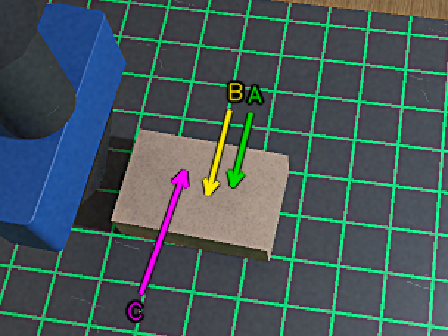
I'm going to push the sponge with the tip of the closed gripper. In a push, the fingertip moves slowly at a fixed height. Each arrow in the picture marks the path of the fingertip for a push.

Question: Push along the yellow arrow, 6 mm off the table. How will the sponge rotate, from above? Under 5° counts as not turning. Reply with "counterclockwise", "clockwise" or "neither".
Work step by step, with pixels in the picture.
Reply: The push goes from (229, 111) to (208, 193).
In the picture, it goes mostly down.
The center of mass is at (203, 195). Projected to the push's height, it's at (205, 199).
The push's line passes through the center of mass.
Pushing down, through the center of mass, slides it with almost no turn.
Answer: neither
